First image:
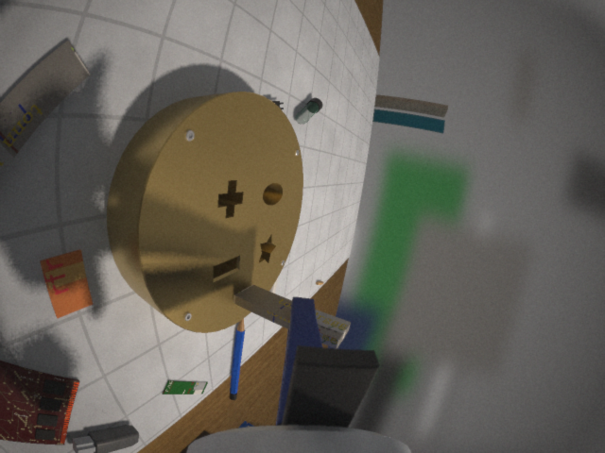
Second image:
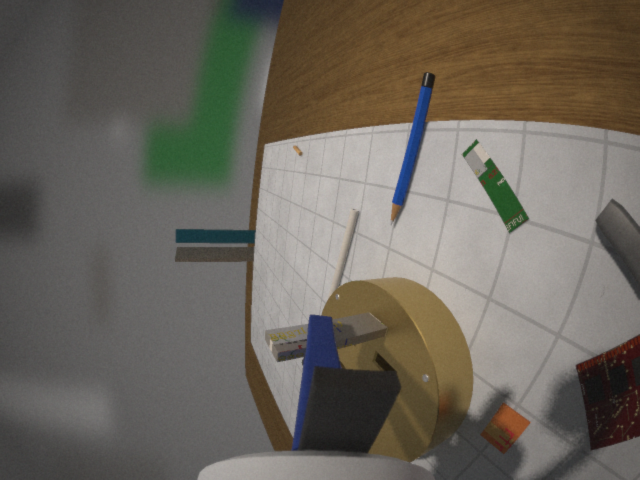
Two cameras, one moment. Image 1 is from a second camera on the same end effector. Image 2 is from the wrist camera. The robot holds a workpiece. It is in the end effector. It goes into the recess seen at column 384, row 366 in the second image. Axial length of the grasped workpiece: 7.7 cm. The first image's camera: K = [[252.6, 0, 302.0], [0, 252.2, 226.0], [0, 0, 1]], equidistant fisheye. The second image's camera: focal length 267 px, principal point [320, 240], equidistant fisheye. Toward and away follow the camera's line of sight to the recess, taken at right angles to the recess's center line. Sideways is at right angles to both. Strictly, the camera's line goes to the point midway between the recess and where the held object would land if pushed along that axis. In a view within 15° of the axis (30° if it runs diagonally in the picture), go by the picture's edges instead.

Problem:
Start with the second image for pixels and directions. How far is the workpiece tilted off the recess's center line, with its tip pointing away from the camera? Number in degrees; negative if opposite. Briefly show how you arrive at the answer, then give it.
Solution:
If it were straight, the workpiece would be seen about 53° from end-on
It's seen about 51° from end-on
Its rear end leans 53 - 51 = 2° nearer to the camera, so its tip points further from the camera
So: 2
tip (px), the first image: [243, 293]
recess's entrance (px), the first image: [227, 268]
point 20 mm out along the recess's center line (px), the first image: [252, 278]
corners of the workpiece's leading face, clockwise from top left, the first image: [234, 294], [252, 285], [251, 291], [233, 302]
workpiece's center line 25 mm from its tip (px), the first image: [272, 306]
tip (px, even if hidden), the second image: [377, 323]
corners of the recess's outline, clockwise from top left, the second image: [376, 353], [395, 372], [392, 380], [373, 361]
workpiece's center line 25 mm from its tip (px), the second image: [348, 330]
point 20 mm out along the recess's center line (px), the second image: [360, 374]
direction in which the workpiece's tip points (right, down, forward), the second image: [0.88, -0.01, 0.48]
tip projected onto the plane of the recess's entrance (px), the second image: [378, 323]
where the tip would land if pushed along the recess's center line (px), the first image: [242, 293]
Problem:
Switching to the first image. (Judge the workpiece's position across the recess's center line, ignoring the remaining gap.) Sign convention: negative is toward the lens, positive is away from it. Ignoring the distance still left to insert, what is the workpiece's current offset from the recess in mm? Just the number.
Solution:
29.5
